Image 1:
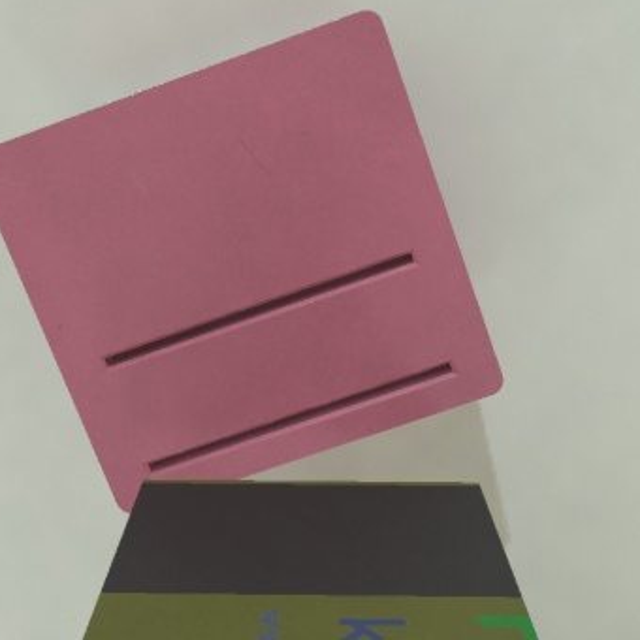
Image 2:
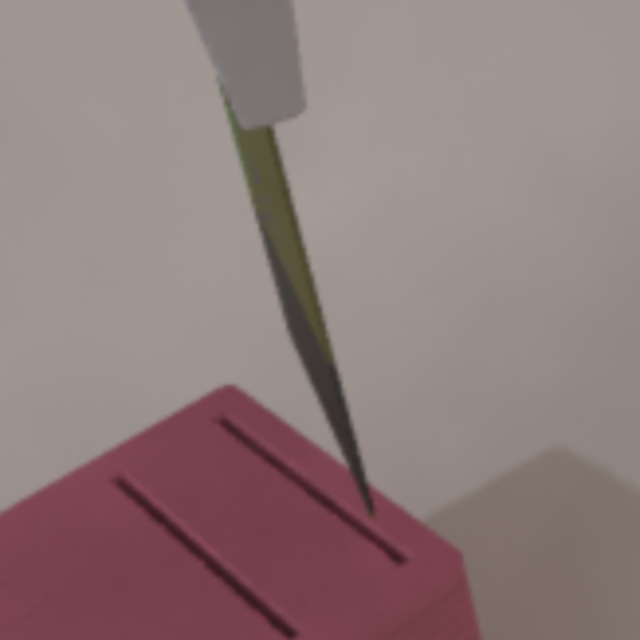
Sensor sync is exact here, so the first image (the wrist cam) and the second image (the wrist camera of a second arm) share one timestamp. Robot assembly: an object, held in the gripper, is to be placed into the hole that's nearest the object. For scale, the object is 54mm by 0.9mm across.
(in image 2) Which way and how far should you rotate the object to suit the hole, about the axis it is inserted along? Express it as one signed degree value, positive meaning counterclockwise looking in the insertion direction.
+20°

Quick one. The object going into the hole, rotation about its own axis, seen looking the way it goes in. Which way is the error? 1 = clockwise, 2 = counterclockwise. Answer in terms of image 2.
1

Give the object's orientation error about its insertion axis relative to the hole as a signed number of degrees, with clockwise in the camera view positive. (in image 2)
20°

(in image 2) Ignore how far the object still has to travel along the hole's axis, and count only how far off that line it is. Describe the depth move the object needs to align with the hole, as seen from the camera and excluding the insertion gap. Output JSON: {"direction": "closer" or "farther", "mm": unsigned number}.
{"direction": "closer", "mm": 3}

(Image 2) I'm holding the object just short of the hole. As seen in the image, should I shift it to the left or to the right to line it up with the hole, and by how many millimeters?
To the left, 6 mm
